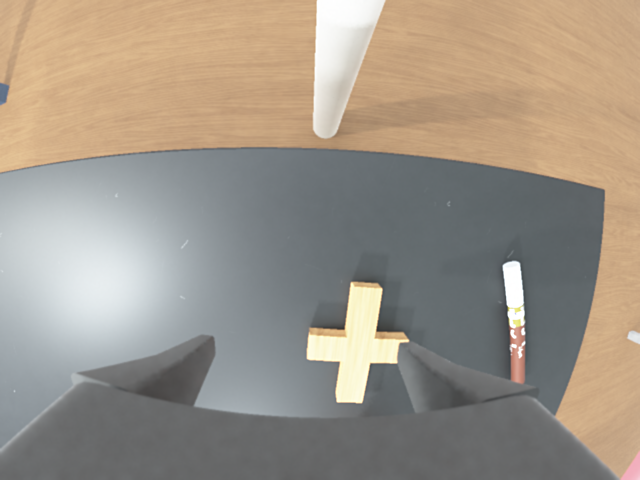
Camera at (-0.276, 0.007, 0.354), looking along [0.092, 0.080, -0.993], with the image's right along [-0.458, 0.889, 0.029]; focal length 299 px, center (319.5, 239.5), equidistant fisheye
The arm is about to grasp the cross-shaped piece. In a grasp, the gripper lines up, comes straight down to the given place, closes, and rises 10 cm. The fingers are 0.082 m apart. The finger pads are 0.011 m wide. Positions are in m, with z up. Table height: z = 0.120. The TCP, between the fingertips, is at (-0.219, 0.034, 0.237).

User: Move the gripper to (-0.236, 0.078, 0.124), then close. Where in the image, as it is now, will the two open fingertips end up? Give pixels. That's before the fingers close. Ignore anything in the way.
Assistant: (315, 288) and (413, 290)

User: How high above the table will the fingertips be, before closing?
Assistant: 0.004 m

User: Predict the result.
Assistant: It's held firmly, and lifts cleanly.
